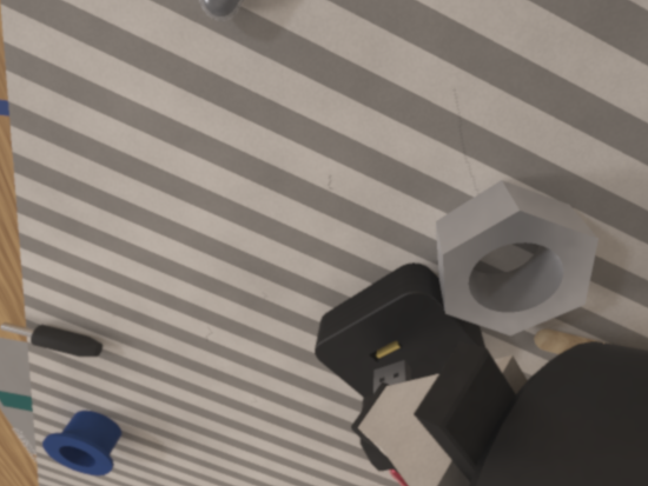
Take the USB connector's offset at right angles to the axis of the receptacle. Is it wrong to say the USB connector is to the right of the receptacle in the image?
No

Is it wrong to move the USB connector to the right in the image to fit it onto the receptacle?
Yes

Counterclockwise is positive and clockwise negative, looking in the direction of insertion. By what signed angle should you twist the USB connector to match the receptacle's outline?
+9°
